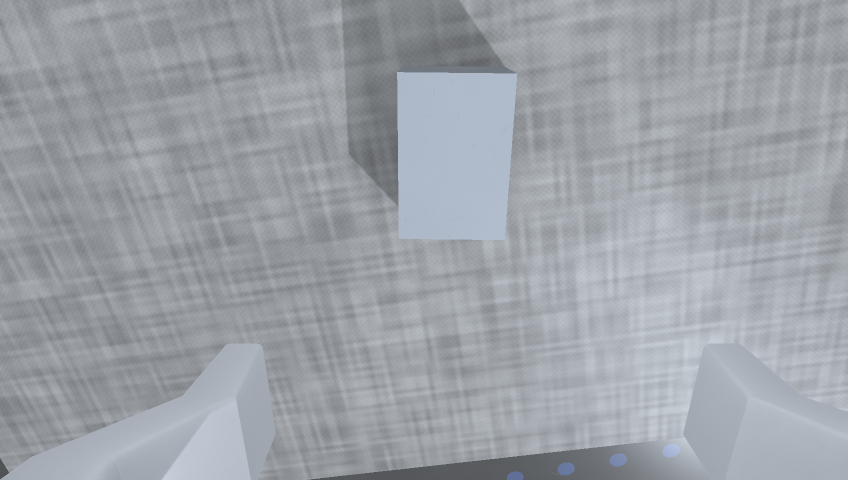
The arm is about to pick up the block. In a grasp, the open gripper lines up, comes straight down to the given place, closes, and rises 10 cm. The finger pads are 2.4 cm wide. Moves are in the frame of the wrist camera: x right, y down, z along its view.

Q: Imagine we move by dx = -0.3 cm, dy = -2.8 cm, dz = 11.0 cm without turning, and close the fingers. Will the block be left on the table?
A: Yes
